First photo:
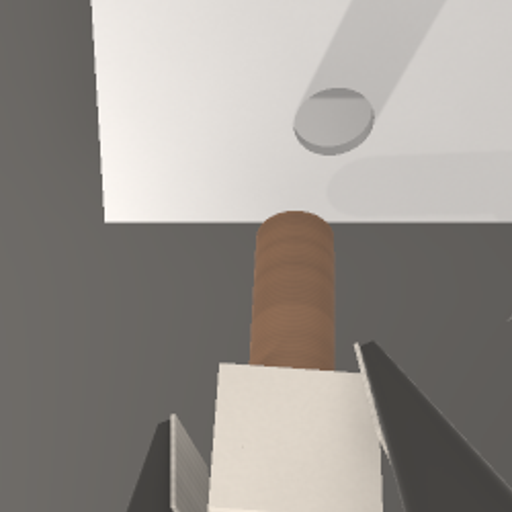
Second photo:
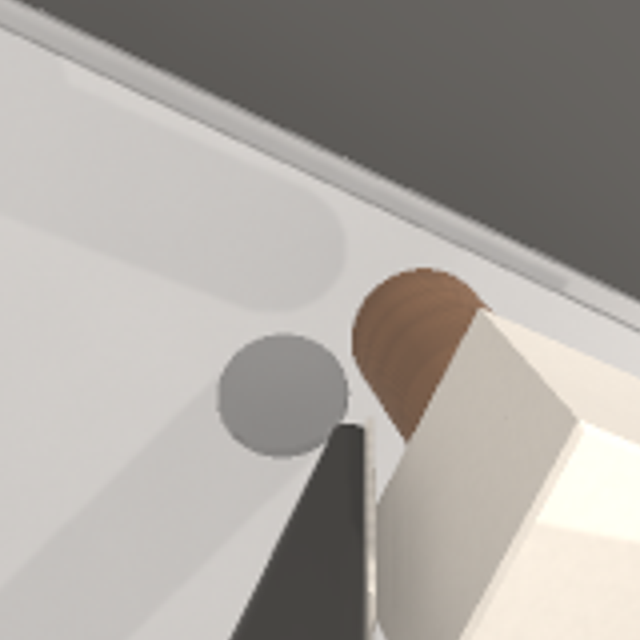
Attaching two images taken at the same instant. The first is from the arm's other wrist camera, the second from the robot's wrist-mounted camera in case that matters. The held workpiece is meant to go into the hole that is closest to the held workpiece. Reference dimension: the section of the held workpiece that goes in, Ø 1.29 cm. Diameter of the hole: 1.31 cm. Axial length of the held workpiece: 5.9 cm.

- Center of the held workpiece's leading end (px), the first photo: [295, 239]
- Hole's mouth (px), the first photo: [333, 122]
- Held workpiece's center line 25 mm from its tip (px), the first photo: [292, 356]
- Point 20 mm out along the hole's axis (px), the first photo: [349, 203]
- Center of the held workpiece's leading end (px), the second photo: [419, 335]
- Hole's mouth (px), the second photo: [283, 396]
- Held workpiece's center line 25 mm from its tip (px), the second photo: [495, 434]
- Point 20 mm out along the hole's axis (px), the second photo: [298, 475]
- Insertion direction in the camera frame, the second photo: [-0.14, -0.39, 0.91]
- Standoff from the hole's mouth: 12.0 mm
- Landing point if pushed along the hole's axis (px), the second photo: [403, 296]
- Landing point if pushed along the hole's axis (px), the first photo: [288, 192]
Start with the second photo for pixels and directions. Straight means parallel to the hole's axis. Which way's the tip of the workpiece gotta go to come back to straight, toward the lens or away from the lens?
Away
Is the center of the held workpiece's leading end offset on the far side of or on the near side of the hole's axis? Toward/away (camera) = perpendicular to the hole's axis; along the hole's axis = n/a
Near side
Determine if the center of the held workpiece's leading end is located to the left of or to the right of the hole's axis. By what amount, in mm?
14.1 mm right
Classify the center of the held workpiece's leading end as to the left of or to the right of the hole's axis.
Right
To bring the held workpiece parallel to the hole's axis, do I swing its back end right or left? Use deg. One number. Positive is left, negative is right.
6
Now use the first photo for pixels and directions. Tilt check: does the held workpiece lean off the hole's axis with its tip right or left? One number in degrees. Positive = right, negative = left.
6
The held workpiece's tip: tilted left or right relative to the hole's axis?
Right
